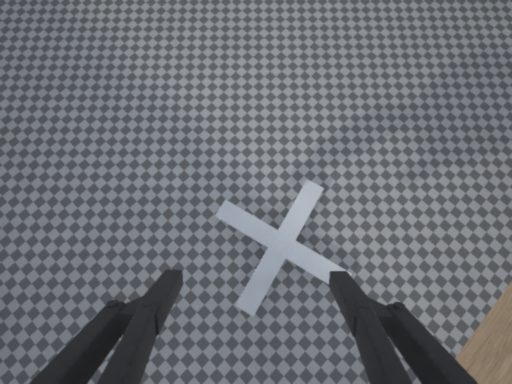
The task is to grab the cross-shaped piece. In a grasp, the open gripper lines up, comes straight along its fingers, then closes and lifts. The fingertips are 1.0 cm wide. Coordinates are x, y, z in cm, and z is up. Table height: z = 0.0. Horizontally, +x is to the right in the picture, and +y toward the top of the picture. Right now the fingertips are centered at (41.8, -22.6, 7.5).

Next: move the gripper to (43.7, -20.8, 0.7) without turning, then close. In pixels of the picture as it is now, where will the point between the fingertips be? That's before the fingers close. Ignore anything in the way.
(279, 249)

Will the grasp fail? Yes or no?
No

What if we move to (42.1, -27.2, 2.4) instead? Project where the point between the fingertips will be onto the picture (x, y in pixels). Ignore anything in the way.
(261, 341)

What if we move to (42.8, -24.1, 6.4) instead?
(272, 304)
